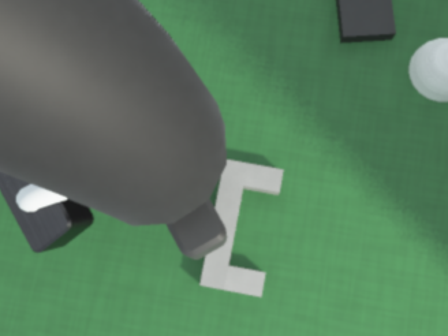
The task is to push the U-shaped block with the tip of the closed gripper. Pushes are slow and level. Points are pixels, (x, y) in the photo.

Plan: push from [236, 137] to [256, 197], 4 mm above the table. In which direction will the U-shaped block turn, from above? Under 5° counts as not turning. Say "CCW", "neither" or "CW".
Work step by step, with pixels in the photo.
In the photo, it goes mostly down.
The center of mass is at [235, 225].
The push's line passes right of the center of mass.
Pushing down, right of the center of mass, turns it clockwise.
Answer: CW
